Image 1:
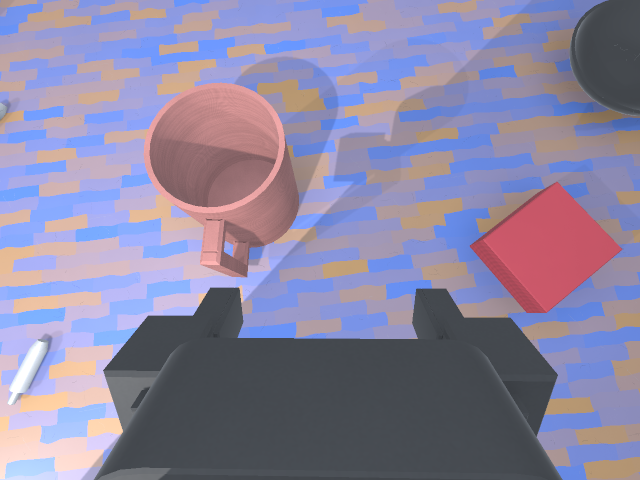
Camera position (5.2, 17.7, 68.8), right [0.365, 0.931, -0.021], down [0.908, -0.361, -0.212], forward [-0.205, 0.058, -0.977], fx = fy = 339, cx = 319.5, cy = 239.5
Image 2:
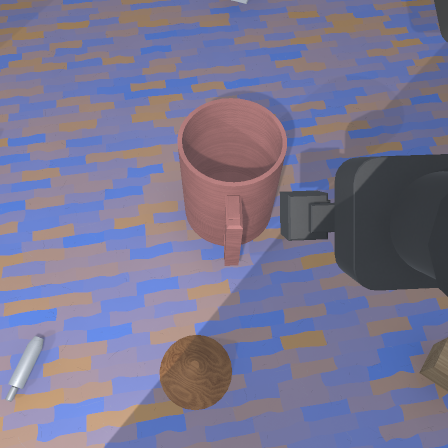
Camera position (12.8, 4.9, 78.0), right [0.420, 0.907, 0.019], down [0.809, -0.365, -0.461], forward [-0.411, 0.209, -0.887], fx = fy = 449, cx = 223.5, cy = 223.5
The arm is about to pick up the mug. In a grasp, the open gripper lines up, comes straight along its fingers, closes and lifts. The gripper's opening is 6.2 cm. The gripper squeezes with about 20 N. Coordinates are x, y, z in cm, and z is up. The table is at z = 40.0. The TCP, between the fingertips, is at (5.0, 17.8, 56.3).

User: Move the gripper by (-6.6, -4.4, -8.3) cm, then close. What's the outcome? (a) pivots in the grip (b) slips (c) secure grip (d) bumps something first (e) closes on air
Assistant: c
